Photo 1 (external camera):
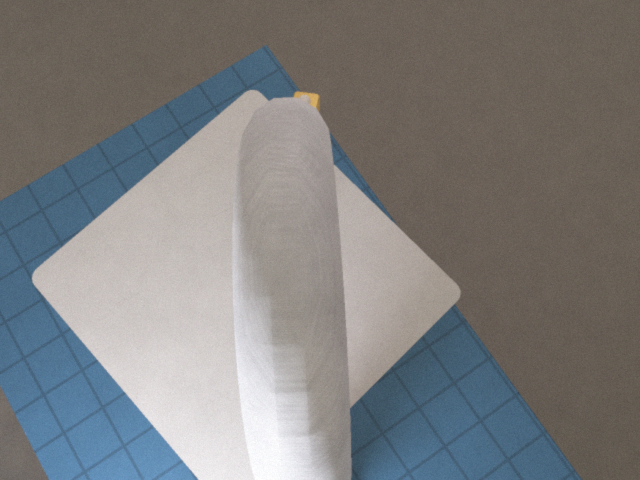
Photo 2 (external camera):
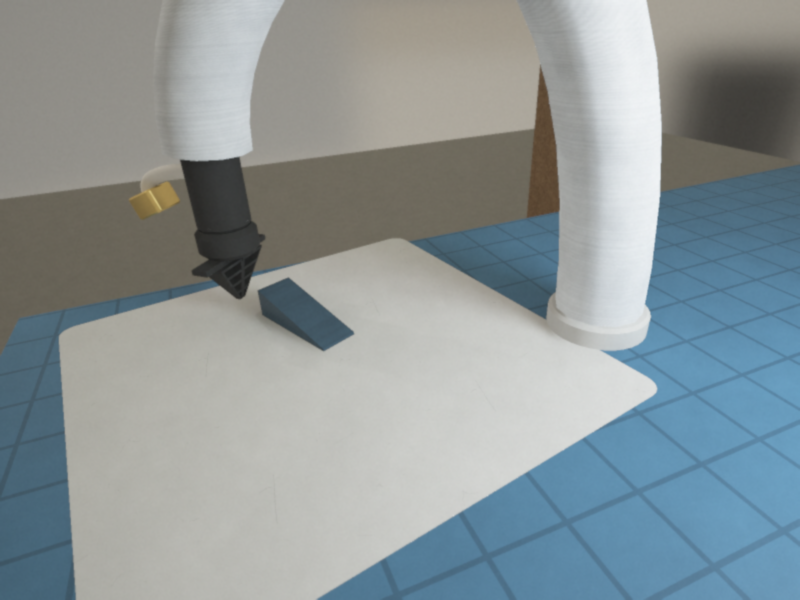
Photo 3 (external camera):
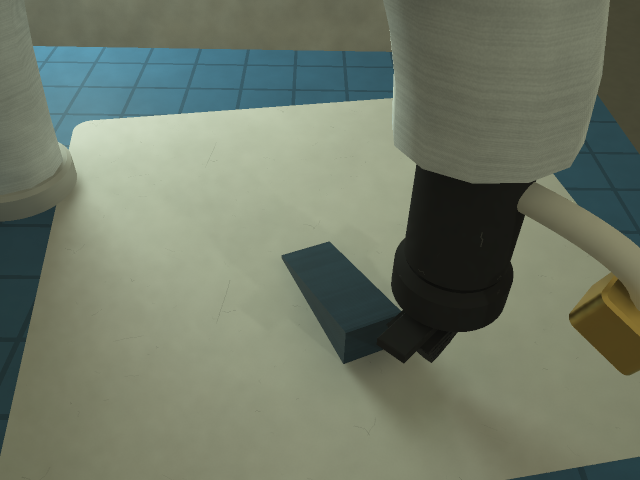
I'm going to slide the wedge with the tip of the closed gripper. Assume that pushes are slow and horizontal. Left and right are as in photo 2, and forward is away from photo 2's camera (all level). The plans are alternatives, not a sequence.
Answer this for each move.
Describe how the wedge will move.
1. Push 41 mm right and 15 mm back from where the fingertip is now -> It slides along with almost no turn.
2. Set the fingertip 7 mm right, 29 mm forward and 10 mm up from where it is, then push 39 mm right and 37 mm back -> It slides along with almost no turn.
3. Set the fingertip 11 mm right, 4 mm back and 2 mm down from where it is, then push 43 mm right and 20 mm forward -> It slides, and turns clockwise by about 30° (seen from above).
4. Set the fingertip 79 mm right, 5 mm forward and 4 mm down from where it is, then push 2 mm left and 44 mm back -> It slides, and turns clockwise by about 25° (seen from above).
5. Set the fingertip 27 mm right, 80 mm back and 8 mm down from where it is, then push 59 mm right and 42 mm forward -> It slides, and turns counterclockwise by about 40° (seen from above).
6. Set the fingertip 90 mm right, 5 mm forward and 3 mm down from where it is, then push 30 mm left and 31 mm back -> It slides along with almost no turn.
